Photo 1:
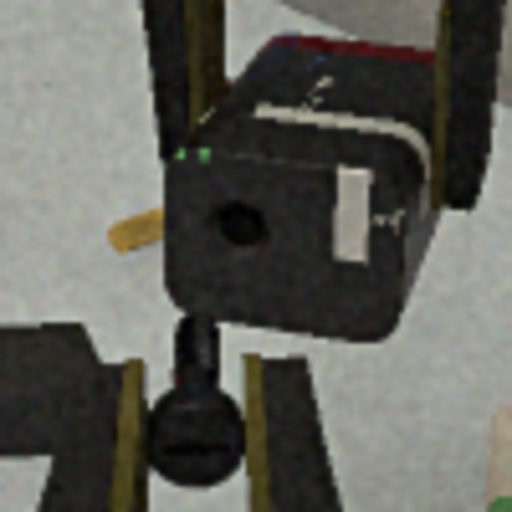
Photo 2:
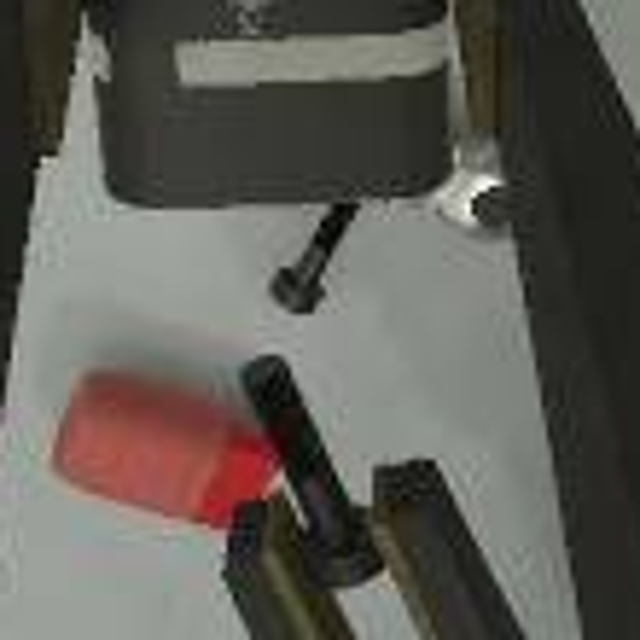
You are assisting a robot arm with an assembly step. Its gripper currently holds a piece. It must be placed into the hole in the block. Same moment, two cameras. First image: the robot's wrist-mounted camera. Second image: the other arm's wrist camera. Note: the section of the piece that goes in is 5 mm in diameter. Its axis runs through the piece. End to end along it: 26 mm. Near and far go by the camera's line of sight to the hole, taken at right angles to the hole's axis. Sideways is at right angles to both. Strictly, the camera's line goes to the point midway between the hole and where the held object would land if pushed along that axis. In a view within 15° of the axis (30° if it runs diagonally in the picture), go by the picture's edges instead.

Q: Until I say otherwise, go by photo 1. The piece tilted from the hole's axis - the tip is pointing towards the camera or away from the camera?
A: Away
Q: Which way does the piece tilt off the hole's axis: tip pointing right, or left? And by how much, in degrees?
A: 12.7 deg left
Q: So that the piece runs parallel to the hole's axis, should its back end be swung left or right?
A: Left
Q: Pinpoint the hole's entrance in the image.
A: (238, 230)
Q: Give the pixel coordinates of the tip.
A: (197, 330)
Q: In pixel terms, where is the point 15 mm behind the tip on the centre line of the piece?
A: (196, 395)
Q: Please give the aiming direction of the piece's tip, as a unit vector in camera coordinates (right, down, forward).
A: [-0.04, -0.28, 0.96]
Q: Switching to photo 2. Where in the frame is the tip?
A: (261, 366)
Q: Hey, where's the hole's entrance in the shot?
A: (218, 155)
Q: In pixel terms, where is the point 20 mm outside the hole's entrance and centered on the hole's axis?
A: (233, 335)
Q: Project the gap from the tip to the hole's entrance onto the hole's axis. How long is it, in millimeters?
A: 24.0 mm
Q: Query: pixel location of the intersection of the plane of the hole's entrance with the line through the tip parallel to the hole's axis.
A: (245, 152)
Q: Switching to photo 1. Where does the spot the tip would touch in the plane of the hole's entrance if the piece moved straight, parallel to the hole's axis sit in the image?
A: (257, 235)
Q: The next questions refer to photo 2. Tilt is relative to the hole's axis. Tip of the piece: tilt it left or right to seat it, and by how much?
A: Right by 16.8°
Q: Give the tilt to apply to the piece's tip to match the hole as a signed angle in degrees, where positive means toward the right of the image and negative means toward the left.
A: +16.8°
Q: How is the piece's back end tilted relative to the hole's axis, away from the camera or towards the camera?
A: Towards
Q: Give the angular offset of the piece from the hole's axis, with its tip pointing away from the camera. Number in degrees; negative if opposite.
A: +6.4
